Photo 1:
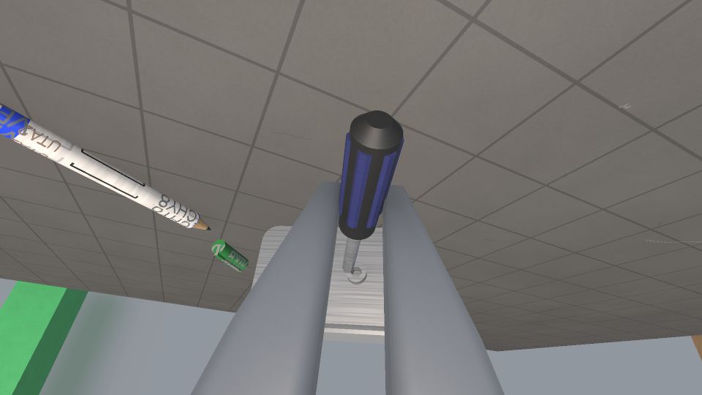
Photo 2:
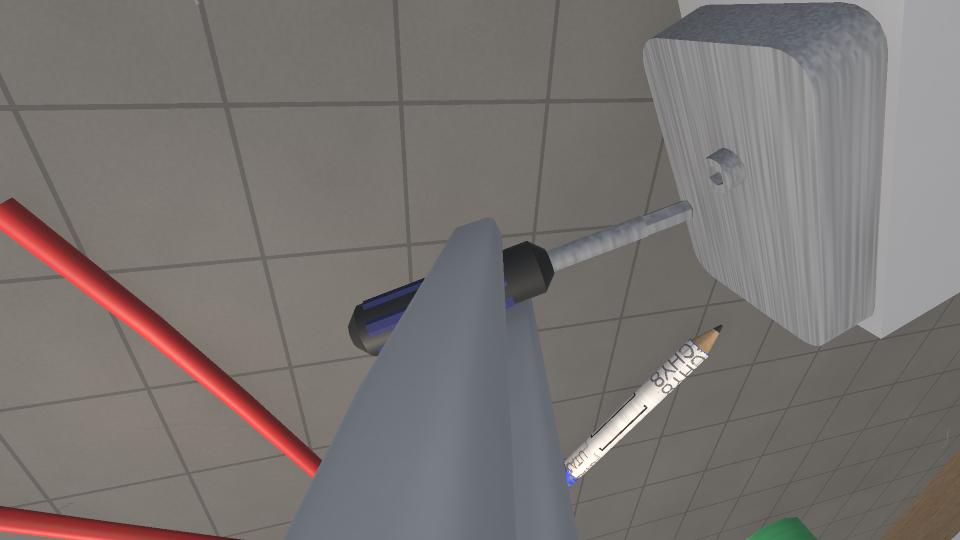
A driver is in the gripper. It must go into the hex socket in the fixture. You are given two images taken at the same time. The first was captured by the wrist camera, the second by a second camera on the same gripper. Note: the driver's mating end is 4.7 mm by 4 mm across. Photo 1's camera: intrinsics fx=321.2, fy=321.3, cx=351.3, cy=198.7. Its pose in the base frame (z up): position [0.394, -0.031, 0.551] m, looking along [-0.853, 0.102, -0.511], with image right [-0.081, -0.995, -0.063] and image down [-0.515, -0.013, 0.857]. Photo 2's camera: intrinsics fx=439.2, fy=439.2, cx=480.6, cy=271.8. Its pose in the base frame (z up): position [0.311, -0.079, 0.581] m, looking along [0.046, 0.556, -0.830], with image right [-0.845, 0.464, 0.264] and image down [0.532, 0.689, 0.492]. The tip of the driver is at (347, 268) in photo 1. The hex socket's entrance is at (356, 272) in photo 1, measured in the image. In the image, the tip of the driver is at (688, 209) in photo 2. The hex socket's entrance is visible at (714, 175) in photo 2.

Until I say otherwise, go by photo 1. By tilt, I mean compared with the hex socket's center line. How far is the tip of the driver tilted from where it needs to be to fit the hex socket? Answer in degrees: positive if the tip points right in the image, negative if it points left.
-11°
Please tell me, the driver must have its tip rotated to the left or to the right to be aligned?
To the right.
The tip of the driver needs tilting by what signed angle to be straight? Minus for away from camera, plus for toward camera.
-3°
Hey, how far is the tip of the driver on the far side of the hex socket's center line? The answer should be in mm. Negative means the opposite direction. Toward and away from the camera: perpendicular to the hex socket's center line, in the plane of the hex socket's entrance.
-0.4
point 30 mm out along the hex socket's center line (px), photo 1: (350, 243)
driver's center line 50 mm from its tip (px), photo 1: (363, 192)
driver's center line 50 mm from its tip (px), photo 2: (464, 293)
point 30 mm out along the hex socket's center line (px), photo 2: (590, 253)
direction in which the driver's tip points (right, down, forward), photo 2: [0.93, -0.35, -0.03]
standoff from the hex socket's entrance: 8.0 mm
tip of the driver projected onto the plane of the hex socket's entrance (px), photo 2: (721, 188)
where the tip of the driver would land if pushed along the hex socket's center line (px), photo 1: (349, 274)
